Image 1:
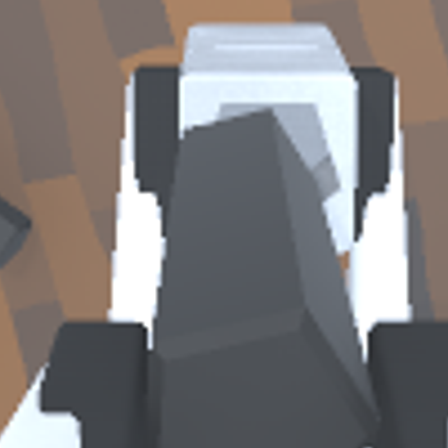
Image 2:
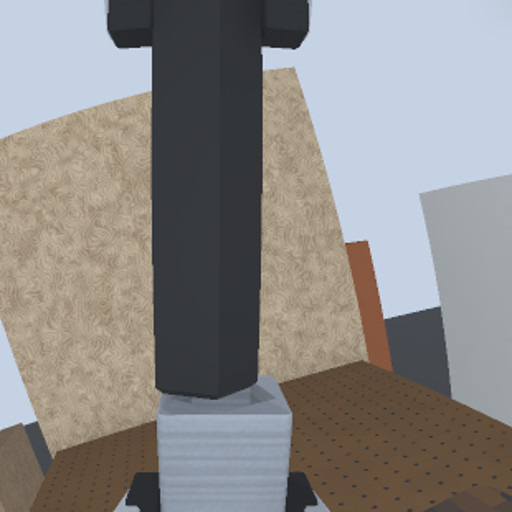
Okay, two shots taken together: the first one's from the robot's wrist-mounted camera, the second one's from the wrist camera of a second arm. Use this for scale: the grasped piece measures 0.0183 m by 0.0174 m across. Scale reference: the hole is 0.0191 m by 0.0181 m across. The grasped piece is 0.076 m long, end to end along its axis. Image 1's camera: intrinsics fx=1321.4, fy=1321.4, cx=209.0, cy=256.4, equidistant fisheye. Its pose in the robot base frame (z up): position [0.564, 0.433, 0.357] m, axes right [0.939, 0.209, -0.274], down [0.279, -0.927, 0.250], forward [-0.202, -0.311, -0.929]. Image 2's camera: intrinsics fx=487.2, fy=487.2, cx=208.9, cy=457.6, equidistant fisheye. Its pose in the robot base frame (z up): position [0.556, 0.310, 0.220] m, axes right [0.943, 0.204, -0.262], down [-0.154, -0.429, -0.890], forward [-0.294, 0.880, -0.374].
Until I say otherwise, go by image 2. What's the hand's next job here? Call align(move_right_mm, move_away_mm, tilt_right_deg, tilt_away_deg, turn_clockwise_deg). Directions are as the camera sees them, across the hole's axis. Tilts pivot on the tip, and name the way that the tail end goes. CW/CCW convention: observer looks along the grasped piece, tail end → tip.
align(3.4, 0.9, 0, -1, 14)
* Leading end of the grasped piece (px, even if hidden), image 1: (241, 175)
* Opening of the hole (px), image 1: (267, 165)
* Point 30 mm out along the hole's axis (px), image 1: (276, 237)
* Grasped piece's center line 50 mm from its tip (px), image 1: (247, 308)
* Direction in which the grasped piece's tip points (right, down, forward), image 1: [0.01, -0.30, 0.95]
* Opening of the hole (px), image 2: (222, 392)
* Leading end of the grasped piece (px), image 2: (203, 386)
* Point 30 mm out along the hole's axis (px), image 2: (223, 225)
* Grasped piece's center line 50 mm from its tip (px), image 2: (204, 104)
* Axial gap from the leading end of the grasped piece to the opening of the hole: 1 mm
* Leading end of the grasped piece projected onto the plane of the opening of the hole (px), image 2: (203, 394)
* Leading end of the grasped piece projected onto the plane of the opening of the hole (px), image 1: (240, 172)
